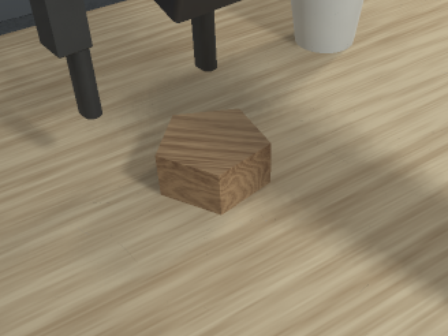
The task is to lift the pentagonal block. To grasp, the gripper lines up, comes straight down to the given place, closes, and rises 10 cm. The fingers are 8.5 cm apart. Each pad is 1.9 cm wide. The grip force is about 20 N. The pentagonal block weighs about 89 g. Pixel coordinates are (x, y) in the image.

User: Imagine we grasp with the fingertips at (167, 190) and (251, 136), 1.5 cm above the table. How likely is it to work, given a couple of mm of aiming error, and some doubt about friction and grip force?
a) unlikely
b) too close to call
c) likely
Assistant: b
